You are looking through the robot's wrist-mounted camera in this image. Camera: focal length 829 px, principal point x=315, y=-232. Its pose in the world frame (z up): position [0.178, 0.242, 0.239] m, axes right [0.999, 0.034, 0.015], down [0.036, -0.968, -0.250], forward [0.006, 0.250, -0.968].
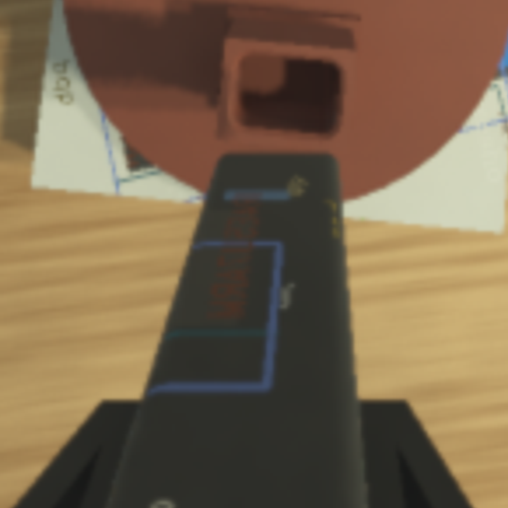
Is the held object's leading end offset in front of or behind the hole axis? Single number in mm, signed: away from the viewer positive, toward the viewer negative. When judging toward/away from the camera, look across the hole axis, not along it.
6.6

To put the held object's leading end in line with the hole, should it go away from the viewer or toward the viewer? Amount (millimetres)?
Toward, 6.6 mm

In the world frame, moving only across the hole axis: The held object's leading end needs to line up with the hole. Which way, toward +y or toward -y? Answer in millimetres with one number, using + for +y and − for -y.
6.6

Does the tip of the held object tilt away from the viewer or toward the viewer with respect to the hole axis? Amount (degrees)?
0°

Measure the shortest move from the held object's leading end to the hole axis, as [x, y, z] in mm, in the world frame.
[0.1, 6.6, 1.0]

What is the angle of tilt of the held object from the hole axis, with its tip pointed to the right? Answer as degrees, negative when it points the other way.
0

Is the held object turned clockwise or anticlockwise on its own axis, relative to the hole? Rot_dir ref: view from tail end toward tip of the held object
Anticlockwise

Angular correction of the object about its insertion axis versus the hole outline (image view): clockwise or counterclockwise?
clockwise

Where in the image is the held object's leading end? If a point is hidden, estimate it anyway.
x=277, y=193

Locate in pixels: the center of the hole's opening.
x=286, y=95

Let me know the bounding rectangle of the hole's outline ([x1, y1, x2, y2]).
[230, 53, 341, 137]

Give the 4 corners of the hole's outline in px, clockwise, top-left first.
x=237, y=53, x=341, y=63, x=335, y=137, x=230, y=127

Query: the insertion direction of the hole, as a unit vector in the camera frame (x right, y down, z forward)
[0.00, 0.10, 0.99]

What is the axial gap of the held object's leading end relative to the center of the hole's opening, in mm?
31.8 mm

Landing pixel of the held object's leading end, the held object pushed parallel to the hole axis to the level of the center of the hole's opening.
x=284, y=129

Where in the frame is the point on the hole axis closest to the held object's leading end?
x=279, y=151
